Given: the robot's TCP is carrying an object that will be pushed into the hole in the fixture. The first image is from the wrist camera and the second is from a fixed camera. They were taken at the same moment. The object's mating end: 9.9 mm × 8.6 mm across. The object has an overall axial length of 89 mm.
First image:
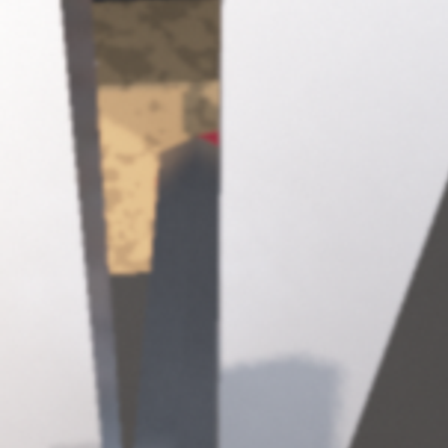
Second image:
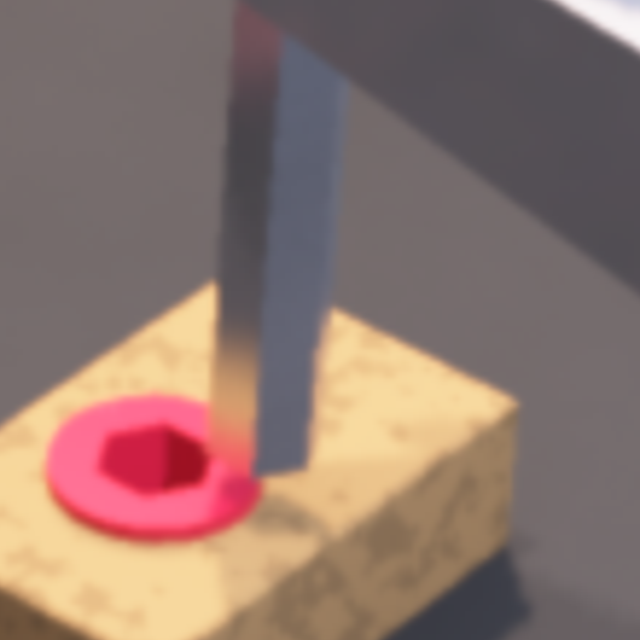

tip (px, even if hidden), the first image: (197, 165)
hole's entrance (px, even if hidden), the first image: (231, 198)
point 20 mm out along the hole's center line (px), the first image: (232, 324)
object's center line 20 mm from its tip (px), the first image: (189, 296)
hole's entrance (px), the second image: (155, 459)
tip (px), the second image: (262, 451)
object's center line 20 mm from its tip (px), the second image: (277, 244)
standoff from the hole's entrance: 3 mm
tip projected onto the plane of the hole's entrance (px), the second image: (261, 482)
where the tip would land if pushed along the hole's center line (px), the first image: (198, 146)

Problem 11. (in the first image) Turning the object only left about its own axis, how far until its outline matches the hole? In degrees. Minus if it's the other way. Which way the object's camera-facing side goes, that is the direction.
3

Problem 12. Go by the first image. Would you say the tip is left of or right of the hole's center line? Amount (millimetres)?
4 mm left

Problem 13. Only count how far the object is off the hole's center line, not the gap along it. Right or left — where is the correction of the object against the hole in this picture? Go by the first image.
Right

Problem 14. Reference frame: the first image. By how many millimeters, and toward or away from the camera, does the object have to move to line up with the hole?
8 mm away from the camera.

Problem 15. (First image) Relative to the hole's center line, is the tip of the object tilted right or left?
right
